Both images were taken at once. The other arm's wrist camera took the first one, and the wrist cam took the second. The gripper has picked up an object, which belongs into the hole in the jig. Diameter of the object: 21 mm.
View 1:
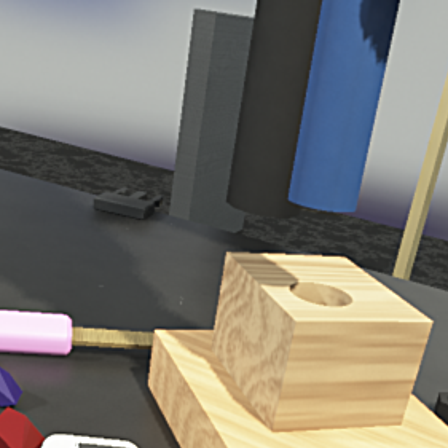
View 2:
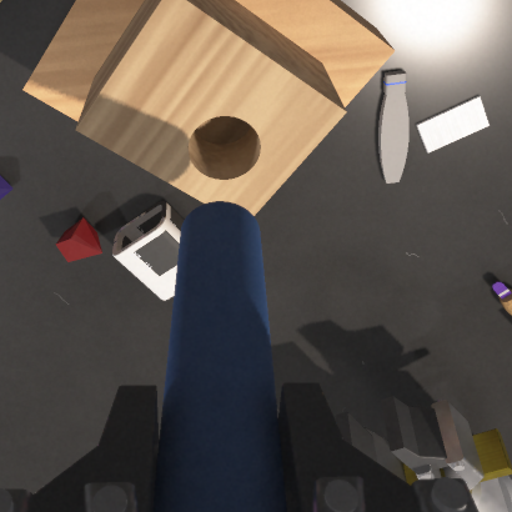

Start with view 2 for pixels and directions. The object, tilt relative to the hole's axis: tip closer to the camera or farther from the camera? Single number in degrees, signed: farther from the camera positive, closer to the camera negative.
+2
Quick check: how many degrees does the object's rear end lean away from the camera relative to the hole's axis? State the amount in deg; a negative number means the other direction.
-2
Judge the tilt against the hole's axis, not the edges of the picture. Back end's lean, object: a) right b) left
b
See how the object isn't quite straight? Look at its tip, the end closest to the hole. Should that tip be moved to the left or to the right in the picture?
Left
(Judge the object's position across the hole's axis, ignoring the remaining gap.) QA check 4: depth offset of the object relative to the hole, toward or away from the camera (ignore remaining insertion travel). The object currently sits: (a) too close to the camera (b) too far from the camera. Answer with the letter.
b
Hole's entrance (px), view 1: (321, 294)
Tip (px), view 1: (321, 204)
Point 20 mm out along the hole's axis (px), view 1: (334, 235)
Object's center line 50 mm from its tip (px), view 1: (356, 23)
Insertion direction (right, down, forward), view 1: [-0.16, 0.88, 0.45]
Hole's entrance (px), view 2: (224, 148)
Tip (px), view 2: (220, 235)
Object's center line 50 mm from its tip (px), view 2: (219, 385)
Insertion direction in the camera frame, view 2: [-0.05, -0.52, 0.85]
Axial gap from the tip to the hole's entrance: 3.06 cm
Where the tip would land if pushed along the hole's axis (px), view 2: (216, 174)
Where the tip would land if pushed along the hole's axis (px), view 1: (301, 297)
